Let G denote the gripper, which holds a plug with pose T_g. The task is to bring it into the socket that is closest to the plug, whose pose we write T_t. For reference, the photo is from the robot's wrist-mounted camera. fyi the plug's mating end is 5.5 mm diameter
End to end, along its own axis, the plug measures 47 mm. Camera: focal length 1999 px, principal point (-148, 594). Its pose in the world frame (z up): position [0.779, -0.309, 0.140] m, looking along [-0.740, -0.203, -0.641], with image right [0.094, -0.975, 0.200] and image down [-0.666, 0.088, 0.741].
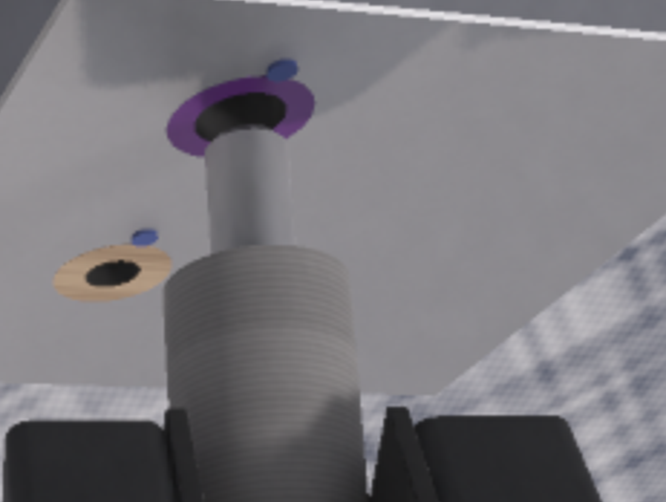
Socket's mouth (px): (240, 118)
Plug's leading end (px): (245, 139)
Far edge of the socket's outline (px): (244, 140)
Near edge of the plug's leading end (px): (242, 125)
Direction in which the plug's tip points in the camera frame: [0.00, -0.95, 0.30]
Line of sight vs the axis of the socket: 60.0°
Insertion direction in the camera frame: [-0.10, -0.94, 0.32]
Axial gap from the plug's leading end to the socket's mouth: 1.7 mm
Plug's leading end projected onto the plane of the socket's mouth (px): (241, 117)
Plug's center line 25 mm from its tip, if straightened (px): (310, 483)
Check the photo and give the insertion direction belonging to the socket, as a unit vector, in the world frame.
[0.38, -0.05, -0.92]
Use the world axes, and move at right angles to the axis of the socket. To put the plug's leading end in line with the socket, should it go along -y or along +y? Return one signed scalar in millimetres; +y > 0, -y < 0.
0.1
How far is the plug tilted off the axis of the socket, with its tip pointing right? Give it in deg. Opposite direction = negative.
5.9
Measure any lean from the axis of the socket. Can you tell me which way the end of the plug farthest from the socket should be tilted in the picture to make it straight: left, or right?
Right
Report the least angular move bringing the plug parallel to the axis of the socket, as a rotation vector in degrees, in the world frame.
[5, 2, 2]
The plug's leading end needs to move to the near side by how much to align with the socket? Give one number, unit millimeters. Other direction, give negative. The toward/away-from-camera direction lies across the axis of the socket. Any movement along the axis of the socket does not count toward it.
0.0
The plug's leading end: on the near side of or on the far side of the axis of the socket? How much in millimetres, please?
0.0 mm
